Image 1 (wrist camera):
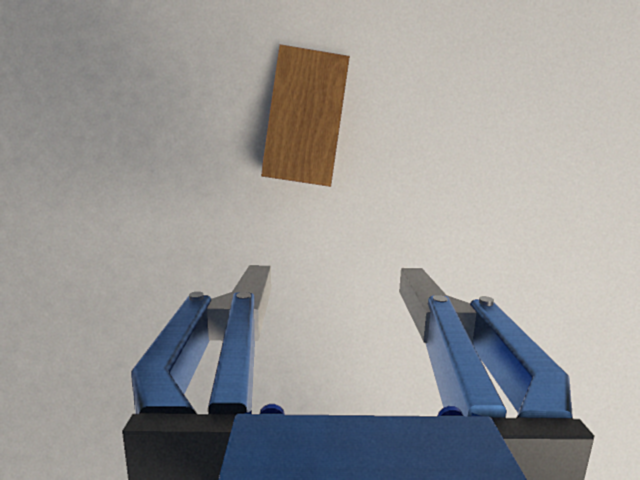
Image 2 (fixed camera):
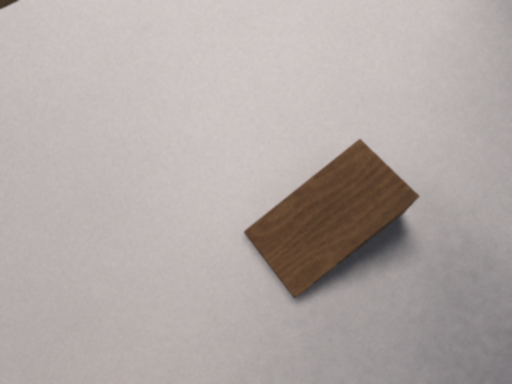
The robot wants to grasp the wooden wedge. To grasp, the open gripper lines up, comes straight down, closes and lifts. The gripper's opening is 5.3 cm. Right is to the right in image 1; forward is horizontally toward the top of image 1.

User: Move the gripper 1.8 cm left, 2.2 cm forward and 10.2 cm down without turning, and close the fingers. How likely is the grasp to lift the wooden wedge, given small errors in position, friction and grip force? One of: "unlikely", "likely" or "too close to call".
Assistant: unlikely

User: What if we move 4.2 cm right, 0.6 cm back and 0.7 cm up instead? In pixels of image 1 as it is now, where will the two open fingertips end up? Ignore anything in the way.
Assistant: [375, 298] and [507, 300]

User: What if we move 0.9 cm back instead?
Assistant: [271, 297] and [398, 299]

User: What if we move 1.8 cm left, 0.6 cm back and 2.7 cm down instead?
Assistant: [238, 270] and [349, 272]

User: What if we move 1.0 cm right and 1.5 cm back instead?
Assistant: [295, 310] and [421, 312]

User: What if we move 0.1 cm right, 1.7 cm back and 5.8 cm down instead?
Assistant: [284, 269] and [380, 271]

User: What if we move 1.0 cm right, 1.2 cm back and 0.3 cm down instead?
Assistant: [296, 302] and [421, 304]

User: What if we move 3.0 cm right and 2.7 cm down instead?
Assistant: [341, 257] and [453, 259]
